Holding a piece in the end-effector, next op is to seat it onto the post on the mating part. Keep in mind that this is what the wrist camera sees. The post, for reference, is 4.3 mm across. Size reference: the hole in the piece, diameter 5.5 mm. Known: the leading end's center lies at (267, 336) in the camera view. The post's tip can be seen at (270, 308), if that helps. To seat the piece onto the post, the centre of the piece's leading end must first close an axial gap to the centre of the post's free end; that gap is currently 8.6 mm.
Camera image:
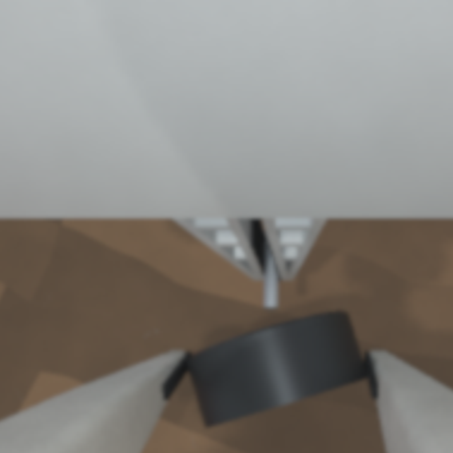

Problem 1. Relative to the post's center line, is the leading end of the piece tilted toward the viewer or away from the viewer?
Toward
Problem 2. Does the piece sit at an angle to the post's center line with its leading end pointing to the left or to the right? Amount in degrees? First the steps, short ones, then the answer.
Leading end at (267, 336)
10 mm back along its center line: (278, 369)
If it were straight, that would be at (267, 370)
The difference has a component of 10.6 px to the right
At about 3.52 px/mm, that's 10.6 / 3.52 = 3.0 mm
Its rear end leans asin(3.0 / 10) = 17° that way, so its leading end points to the left
Answer: Left, 17 deg
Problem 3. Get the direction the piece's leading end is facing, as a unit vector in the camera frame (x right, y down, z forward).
[-0.29, -0.95, 0.08]
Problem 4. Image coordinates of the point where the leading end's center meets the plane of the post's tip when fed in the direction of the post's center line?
(268, 307)
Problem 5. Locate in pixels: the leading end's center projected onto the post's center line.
(270, 336)
